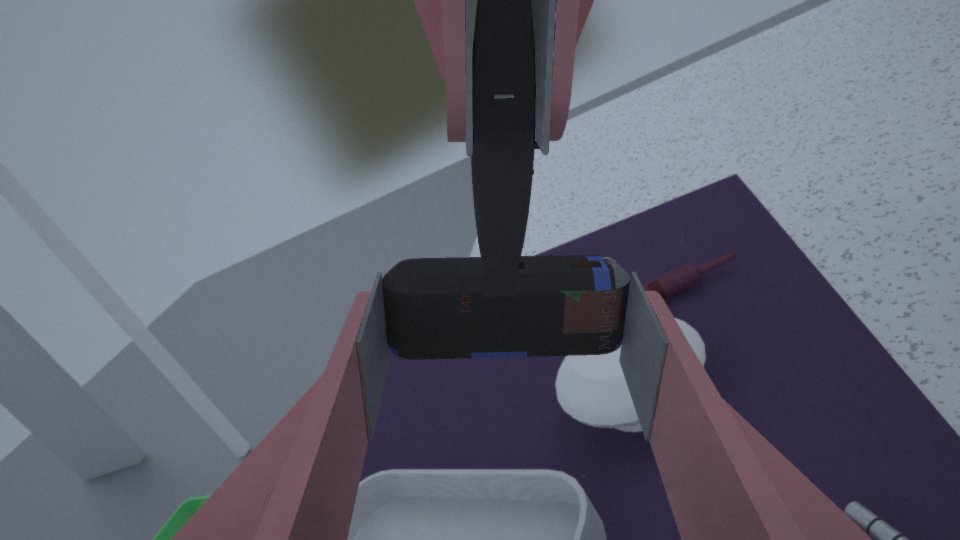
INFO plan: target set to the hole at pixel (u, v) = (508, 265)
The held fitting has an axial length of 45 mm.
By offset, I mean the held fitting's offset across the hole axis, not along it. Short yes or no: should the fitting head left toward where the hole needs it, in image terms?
No
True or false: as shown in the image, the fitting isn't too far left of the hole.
False
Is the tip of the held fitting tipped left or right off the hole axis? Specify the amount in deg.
0.0°
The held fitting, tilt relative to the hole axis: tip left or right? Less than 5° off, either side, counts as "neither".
neither
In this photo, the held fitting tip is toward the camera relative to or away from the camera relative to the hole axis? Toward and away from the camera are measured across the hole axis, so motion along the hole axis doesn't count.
Toward
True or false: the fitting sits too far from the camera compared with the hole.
False
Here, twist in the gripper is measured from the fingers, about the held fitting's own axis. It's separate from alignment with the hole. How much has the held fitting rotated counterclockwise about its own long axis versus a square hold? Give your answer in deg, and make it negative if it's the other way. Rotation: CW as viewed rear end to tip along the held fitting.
0.0
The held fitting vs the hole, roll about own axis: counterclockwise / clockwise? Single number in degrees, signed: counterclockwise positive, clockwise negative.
0.0
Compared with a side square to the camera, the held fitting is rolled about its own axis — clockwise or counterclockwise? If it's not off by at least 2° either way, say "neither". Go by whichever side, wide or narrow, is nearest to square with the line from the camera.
Counterclockwise
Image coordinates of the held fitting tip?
(499, 293)
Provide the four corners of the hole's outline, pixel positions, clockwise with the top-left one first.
(491, 262), (523, 261), (525, 269), (492, 269)
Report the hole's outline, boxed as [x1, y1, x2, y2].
[491, 261, 525, 269]
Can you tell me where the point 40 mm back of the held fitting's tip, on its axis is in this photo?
(503, 15)
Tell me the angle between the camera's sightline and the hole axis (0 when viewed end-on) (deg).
64.3°
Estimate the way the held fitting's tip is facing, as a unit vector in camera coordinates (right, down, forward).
[0.00, 0.89, 0.45]
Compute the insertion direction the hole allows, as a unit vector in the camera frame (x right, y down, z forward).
[0.00, 0.90, 0.44]
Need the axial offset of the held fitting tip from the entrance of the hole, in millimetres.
2.3 mm
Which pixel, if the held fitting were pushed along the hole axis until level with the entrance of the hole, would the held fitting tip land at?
(499, 306)
